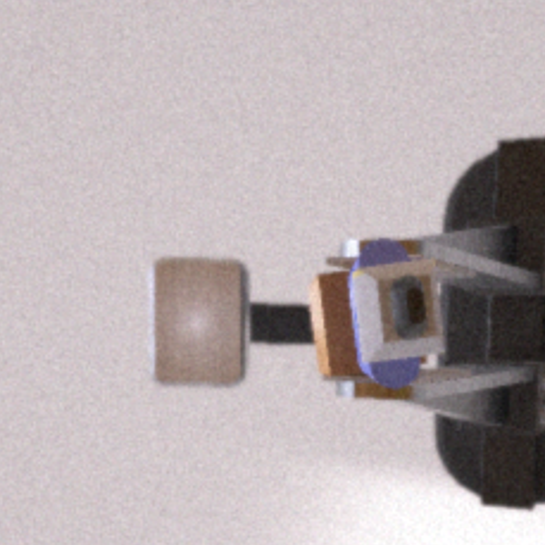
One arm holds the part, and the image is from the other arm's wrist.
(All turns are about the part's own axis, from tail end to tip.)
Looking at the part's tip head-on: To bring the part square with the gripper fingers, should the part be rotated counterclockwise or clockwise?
clockwise
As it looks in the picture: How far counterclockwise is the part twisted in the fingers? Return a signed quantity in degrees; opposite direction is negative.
8
